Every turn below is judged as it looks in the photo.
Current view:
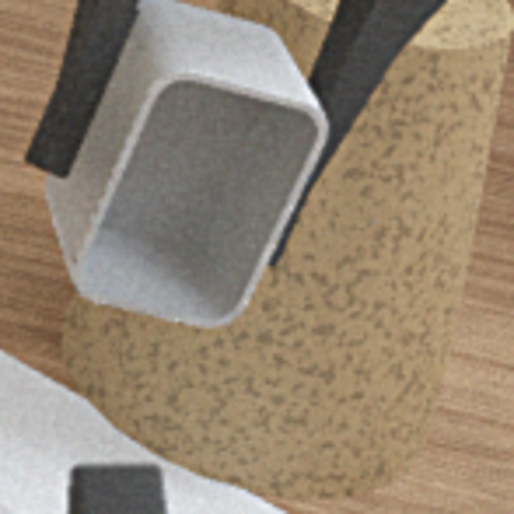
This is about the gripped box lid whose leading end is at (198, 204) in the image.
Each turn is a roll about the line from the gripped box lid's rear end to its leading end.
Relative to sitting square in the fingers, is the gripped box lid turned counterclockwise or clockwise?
Counterclockwise
